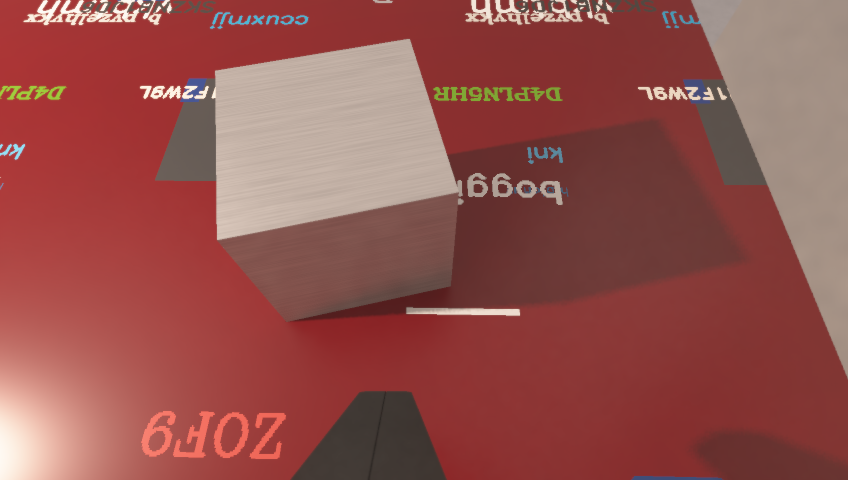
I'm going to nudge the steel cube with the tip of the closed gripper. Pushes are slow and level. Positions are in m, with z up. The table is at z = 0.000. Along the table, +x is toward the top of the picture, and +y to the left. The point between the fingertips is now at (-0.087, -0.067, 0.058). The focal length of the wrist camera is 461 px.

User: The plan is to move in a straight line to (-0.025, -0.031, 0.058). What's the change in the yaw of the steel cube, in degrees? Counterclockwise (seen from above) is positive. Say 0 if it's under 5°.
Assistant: -24

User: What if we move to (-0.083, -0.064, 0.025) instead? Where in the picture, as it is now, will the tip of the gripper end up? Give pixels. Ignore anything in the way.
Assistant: (384, 408)

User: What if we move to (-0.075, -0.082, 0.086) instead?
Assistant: (457, 308)

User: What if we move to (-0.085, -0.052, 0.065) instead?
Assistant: (308, 388)

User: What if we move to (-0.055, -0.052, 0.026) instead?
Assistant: (351, 312)

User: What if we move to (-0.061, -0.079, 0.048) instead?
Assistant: (436, 305)

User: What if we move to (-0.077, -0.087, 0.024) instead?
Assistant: (466, 387)
